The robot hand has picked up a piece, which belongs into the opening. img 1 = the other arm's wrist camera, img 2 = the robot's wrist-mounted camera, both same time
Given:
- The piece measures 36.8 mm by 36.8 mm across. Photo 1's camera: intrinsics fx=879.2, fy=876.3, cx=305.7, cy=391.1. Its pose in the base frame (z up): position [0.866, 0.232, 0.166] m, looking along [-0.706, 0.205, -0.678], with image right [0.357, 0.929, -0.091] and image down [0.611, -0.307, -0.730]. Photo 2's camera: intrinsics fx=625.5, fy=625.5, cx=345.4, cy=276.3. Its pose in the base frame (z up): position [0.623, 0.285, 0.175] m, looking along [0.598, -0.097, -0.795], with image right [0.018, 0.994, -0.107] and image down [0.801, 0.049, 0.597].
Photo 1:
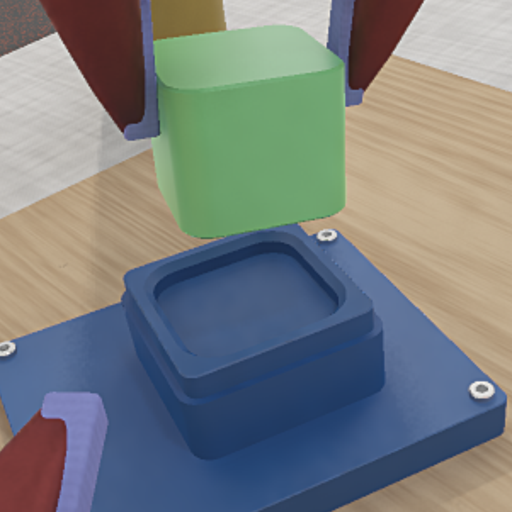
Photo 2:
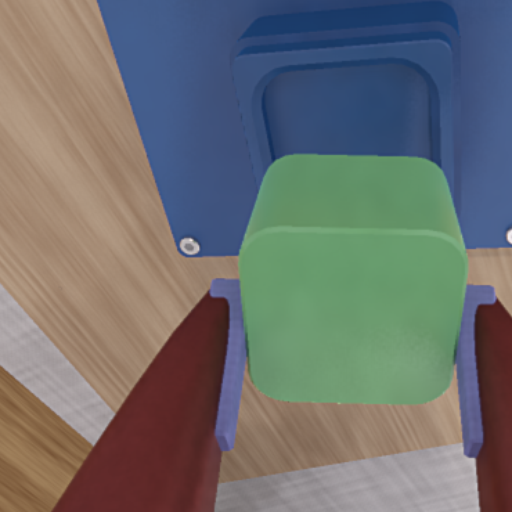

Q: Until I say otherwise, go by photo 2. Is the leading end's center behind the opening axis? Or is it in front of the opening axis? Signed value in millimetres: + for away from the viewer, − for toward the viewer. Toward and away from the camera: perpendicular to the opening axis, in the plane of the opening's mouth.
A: 4.7
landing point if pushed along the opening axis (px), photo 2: (365, 174)
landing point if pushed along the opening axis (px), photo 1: (264, 296)
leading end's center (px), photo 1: (249, 194)
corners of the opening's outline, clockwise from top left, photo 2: (252, 77), (429, 63), (434, 220), (282, 226)
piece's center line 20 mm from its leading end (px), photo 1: (241, 106)
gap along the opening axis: 28.4 mm
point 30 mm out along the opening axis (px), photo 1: (224, 182)
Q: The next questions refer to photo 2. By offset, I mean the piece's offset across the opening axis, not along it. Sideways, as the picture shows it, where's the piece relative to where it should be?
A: Too far right
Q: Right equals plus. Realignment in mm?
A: -4.9 mm
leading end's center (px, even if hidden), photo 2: (353, 237)
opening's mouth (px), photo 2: (348, 152)
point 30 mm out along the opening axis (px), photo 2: (333, 217)
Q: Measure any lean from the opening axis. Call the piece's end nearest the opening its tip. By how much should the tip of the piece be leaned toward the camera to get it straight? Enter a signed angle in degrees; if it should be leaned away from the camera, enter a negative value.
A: 5°
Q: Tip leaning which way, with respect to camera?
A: Away from the camera.
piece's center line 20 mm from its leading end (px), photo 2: (352, 290)
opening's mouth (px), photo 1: (242, 288)
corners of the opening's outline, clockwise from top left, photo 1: (142, 275), (281, 228), (351, 302), (197, 361)
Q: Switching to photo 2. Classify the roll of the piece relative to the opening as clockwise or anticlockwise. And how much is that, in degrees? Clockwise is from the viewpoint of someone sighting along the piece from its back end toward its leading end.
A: 7° clockwise
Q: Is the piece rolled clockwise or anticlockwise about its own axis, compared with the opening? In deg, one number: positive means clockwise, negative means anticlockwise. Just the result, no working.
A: 7
